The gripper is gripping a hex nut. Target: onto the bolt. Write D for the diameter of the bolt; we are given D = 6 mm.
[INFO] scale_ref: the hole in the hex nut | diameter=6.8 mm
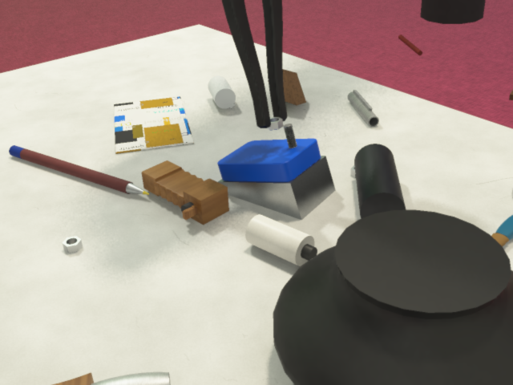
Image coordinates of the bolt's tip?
[287, 125]
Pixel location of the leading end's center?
[274, 127]
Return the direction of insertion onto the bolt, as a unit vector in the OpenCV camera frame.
[0.26, 0.90, 0.35]
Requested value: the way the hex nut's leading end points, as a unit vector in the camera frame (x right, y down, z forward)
[0.14, 0.88, 0.45]
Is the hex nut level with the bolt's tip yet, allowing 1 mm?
yes
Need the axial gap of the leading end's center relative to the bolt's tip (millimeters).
0.9
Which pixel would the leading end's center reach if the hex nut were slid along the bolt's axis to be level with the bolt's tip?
[275, 128]
